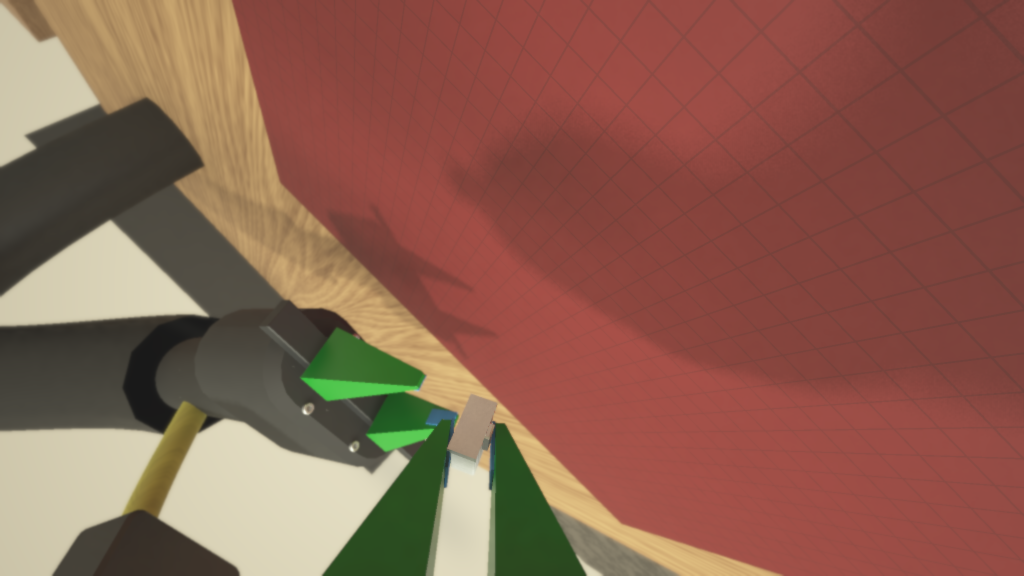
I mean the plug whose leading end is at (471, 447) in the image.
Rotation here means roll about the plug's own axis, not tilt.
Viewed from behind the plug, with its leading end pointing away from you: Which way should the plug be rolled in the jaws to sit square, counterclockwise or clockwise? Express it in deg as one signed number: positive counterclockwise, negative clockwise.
16.9
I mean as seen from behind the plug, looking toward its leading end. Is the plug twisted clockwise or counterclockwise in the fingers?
Clockwise
